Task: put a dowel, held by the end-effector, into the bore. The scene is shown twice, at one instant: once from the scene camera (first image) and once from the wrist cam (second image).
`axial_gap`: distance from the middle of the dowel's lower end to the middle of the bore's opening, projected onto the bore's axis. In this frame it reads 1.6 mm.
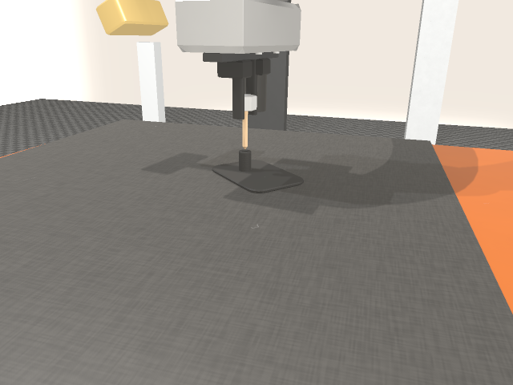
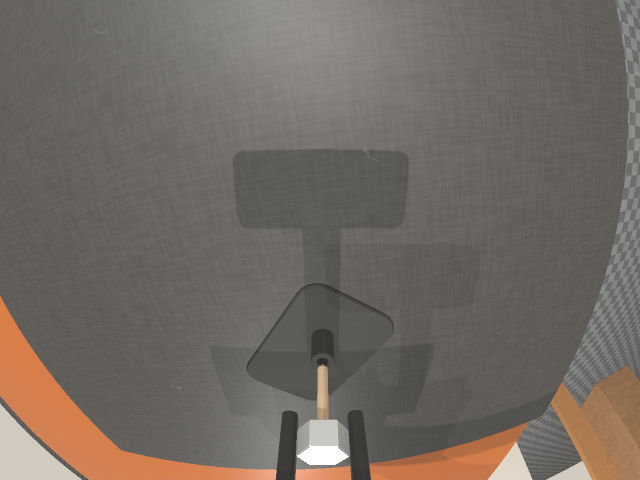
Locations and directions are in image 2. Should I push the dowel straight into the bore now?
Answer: Yes. It's lined up and straight, so push it straight in.
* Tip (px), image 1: (245, 149)
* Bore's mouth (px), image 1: (244, 150)
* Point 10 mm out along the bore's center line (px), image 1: (245, 139)
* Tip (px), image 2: (322, 364)
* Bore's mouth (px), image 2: (322, 362)
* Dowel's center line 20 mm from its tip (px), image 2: (322, 401)
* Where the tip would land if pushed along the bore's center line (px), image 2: (322, 362)
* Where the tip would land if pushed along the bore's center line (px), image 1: (245, 150)
